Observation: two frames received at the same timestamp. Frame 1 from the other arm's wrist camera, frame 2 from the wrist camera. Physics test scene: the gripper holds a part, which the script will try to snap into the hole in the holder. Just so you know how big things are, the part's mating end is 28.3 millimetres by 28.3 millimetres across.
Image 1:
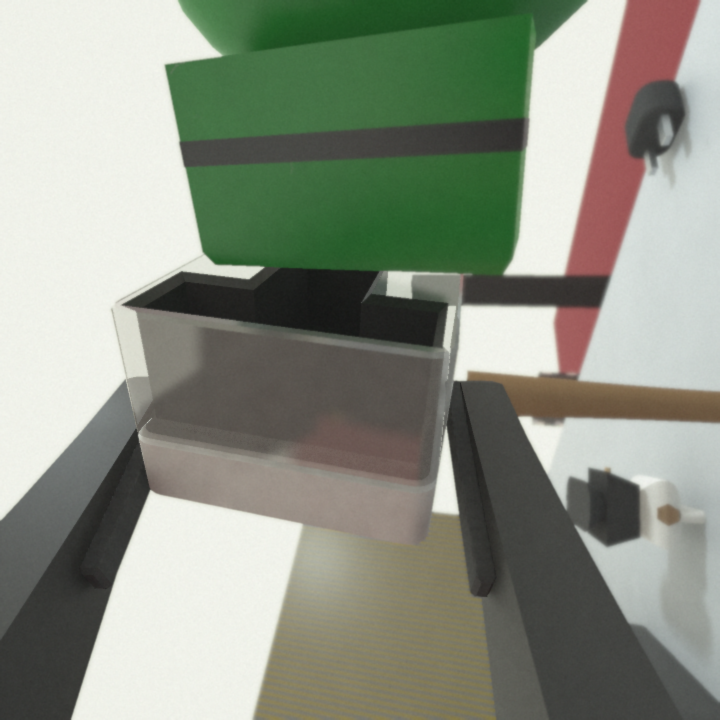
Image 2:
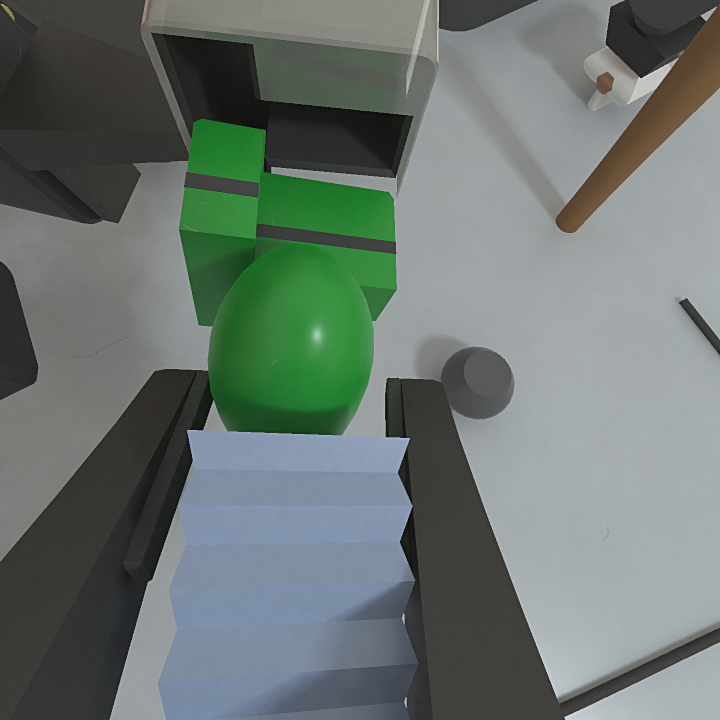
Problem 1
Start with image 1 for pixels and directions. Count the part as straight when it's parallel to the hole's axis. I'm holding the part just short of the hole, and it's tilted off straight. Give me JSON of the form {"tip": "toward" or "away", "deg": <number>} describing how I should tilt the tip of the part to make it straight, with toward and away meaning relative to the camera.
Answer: {"tip": "away", "deg": 3}

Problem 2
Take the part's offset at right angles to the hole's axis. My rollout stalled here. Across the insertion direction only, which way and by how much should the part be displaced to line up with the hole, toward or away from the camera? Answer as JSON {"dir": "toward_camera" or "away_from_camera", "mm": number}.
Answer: {"dir": "away_from_camera", "mm": 1.7}

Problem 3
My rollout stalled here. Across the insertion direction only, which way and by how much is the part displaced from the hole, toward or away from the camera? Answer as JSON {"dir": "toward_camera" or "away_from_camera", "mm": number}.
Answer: {"dir": "toward_camera", "mm": 1.7}

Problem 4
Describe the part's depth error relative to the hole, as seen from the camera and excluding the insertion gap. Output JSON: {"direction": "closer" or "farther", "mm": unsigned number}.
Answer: {"direction": "closer", "mm": 1.7}

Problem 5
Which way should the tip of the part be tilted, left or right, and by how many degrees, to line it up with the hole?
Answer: Left, 6 degrees

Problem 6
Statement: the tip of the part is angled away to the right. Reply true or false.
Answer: true

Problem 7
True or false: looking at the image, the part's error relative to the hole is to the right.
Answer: True

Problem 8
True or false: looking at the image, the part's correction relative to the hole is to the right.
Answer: False

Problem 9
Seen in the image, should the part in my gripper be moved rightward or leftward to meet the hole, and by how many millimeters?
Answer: Leftward, 7.7 mm
